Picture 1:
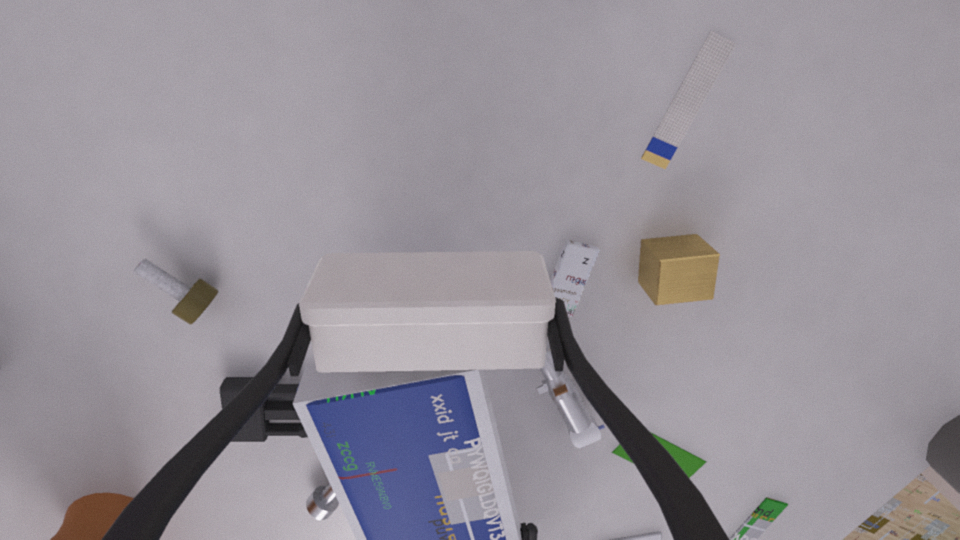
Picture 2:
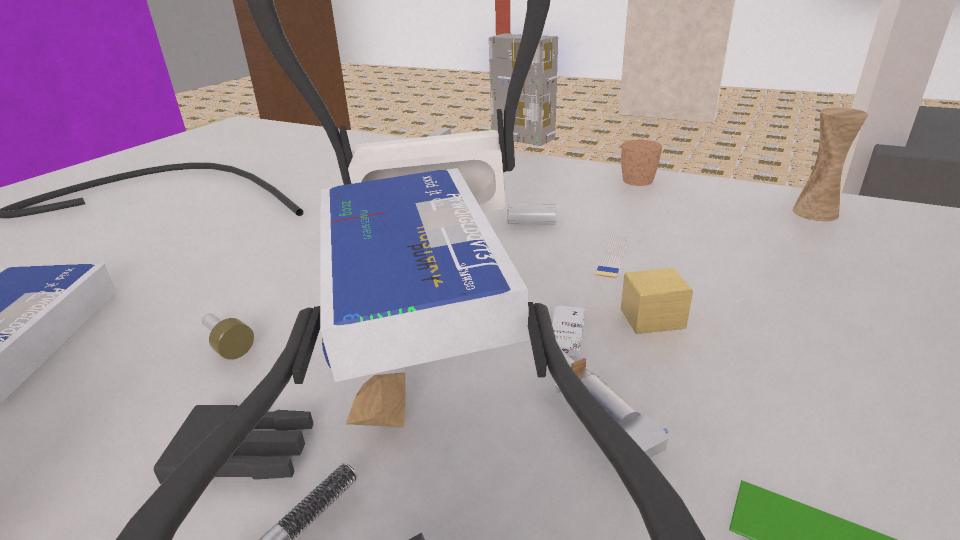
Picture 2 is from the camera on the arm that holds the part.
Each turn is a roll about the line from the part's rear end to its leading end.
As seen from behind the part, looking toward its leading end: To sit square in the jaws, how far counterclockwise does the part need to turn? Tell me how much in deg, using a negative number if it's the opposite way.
-5

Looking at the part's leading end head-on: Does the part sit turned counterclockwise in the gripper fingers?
no
